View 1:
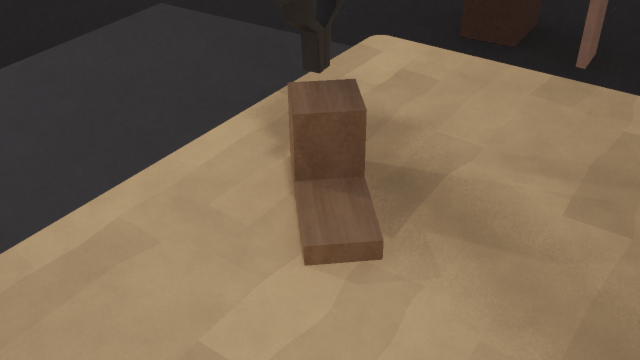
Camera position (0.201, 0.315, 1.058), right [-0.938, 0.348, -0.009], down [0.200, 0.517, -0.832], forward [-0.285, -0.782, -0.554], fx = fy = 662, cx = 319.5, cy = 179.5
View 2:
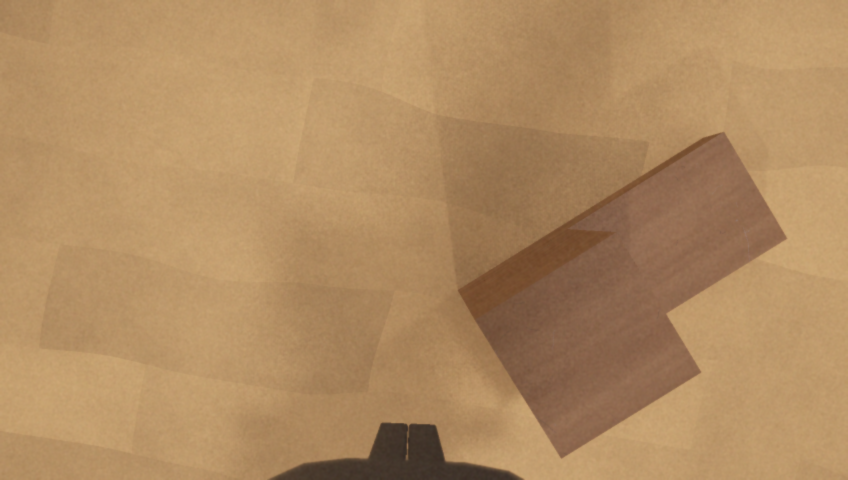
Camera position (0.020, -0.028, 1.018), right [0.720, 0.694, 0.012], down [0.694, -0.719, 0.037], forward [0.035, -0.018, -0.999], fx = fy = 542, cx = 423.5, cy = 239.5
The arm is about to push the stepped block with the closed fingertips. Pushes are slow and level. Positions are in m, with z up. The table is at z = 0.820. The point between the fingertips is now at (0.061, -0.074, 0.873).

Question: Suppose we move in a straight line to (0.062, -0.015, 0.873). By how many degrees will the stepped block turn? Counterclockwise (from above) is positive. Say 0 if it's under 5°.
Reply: -18

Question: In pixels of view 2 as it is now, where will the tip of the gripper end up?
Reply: (563, 293)
